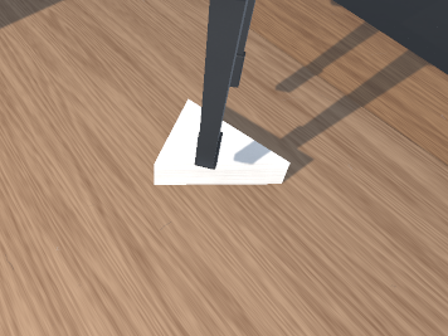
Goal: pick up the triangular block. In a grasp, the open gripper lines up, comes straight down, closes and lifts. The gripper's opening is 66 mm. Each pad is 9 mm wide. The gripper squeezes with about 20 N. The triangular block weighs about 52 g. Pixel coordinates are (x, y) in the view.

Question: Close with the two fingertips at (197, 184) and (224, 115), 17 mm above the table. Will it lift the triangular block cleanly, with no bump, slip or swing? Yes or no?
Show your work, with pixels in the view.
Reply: Way in: clear.
The fingers overlap it by 5 mm from their tips.
Width at the pads: 45 mm
Once gripped, the pads press on it about 25° from head-on.
Weight: about 52 g
Center of mass: (208, 150), 2 mm horizontally from the middle of where it's gripped
The pads can hold that.
Answer: Yes
